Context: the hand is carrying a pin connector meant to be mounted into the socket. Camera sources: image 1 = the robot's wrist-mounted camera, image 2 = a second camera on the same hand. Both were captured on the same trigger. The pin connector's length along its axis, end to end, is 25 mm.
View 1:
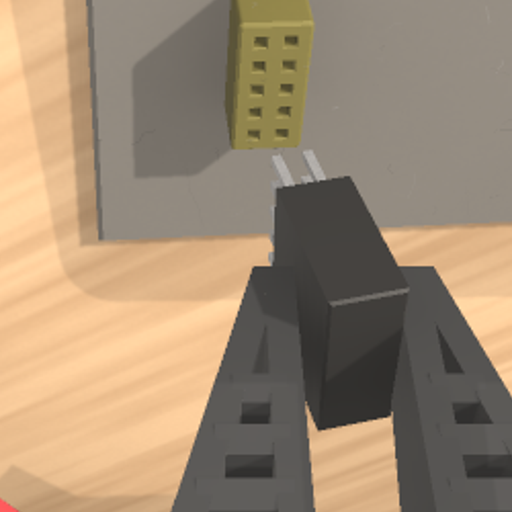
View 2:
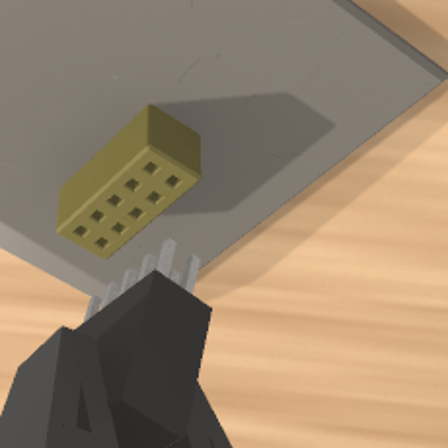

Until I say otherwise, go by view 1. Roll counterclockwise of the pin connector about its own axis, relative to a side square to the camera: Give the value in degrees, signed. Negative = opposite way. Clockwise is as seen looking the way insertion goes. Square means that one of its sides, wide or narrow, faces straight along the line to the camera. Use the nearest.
-21
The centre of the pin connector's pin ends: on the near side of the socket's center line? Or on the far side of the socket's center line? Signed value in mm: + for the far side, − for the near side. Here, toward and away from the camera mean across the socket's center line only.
4.0
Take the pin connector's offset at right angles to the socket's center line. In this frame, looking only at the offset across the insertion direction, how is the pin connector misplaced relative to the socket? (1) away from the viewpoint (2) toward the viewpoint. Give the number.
1
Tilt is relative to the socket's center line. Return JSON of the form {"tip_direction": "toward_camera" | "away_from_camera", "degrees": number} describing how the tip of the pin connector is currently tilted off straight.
{"tip_direction": "away_from_camera", "degrees": 4}
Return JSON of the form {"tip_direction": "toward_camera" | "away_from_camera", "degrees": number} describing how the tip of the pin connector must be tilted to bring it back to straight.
{"tip_direction": "toward_camera", "degrees": 4}
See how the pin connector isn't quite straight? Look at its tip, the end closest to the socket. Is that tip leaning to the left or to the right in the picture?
Left
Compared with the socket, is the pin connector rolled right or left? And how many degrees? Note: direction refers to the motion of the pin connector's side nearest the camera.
2° left
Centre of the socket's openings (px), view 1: (271, 90)
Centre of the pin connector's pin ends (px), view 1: (289, 206)
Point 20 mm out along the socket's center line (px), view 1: (295, 210)
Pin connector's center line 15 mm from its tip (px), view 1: (330, 296)
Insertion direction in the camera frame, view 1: [-0.09, -0.75, 0.65]
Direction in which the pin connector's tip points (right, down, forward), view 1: [-0.23, -0.67, 0.71]
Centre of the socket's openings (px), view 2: (126, 207)
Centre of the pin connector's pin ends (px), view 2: (143, 279)
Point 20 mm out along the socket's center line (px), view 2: (122, 327)
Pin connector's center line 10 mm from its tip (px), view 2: (126, 343)
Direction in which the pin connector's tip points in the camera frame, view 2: [0.28, -0.76, 0.59]
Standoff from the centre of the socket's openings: 15.4 mm
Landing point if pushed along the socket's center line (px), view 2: (144, 188)
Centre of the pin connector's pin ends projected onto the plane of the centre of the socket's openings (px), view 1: (271, 116)
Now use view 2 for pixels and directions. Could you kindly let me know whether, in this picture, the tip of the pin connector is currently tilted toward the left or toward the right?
The tip is tilted toward the right.
